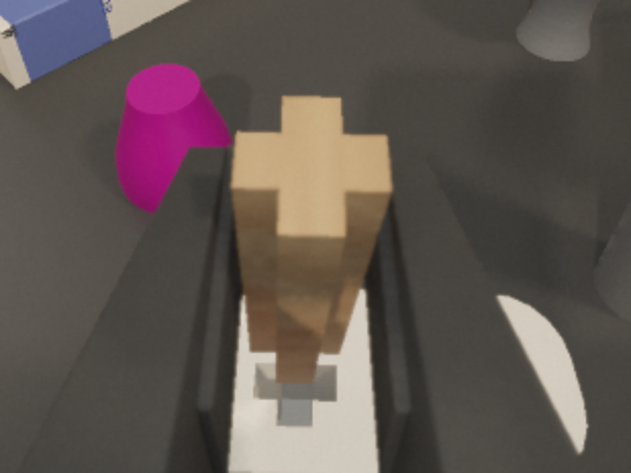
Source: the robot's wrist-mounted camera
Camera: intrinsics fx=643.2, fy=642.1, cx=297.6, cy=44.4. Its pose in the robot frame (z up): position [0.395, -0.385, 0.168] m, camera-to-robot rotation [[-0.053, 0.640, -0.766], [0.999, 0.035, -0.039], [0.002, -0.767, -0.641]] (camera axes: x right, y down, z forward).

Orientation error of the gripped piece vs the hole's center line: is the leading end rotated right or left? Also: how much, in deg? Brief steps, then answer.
Leading end at x=295, y=334
30 mm back along its center line: x=303, y=245
If it were straight, that would be at x=294, y=191
The difference has a component of 8.5 px right
At about 10.31 px/mm, that's 8.5 / 10.31 = 0.8 mm
Its back end leans asin(0.8 / 30) = 2° that way, so its leading end points left
Final answer: left, 2°
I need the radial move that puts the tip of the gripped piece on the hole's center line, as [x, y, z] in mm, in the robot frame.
[0.1, 0.0, 0.0]
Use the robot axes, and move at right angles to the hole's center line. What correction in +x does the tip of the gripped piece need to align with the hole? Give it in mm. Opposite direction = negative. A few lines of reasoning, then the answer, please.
Move right ≈ 0.0 mm, along [-0.06, 1.00, 0.00]
Move away from the camera ≈ -0.1 mm, along [-1.00, -0.06, 0.00]
x: 0.0 × -0.06 + -0.1 × -1.0 = 0.1 mm
Final answer: 0.1
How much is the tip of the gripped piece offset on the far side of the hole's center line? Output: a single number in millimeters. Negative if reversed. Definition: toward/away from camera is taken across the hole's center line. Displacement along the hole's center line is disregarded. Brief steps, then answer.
Leading end at x=295, y=334, hole at x=295, y=381
Gap along the axis ≈ 14.1 mm
Pushed straight in, it lands at x=295, y=381
Its miss has a component of 0.6 px away from the camera
Scale that way ≈ 7.23 px/mm
Offset = 0.6 / 7.23 = 0.1 mm
Final answer: 0.1
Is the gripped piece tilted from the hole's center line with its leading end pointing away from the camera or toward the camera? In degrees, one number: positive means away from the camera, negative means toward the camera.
11
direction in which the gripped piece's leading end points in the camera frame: [-0.03, 0.63, 0.78]
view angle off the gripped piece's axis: 15°
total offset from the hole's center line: 0.1 mm
